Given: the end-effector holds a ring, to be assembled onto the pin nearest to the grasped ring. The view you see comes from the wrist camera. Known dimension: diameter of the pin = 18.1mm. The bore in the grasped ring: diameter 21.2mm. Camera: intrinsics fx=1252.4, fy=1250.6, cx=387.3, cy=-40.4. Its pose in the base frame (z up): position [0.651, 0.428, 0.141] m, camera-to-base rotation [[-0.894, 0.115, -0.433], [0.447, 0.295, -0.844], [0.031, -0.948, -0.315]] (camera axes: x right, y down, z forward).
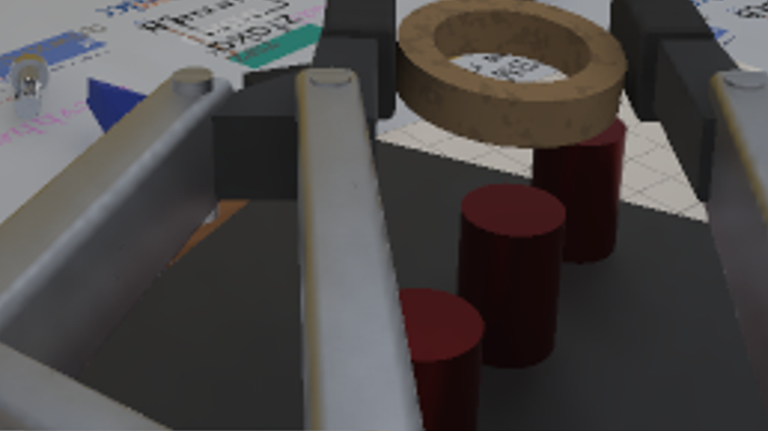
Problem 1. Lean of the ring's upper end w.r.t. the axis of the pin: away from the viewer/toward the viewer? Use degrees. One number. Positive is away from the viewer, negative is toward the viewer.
-4
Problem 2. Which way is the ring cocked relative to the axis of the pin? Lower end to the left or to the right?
Left
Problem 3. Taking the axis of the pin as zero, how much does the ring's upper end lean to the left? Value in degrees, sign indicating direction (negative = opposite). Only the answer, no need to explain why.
-4
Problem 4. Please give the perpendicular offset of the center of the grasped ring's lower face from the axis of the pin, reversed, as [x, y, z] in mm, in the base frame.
[7.6, -6.5, 0.0]
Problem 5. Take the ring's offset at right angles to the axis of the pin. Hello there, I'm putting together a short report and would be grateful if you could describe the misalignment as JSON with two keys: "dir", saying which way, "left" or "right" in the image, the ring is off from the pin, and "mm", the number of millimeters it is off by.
{"dir": "right", "mm": 9.9}
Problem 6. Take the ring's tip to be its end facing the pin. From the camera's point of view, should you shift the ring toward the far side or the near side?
The far side
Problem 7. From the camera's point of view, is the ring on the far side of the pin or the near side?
The near side
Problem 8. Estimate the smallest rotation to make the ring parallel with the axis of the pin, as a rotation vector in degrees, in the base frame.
[5, 1, 0]
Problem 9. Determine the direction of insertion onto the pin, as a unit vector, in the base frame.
[0.00, 0.00, -1.00]
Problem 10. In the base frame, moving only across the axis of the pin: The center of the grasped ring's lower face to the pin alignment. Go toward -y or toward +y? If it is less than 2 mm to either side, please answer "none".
-y
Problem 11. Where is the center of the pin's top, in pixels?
(421, 322)
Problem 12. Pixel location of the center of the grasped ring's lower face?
(505, 89)
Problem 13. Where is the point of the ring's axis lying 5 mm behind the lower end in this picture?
(510, 56)
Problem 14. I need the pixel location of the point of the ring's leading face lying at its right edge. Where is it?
(618, 103)
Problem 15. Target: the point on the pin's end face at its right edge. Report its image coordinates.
(483, 327)
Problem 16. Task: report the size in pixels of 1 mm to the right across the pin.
6.8
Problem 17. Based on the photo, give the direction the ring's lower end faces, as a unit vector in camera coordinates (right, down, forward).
[-0.09, 0.92, 0.38]
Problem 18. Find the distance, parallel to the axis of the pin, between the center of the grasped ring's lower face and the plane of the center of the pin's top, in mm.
38.8 mm
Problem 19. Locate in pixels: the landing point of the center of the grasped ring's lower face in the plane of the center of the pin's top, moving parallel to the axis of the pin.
(489, 334)
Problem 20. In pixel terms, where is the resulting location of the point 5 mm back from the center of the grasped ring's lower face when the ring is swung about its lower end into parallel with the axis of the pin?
(507, 55)
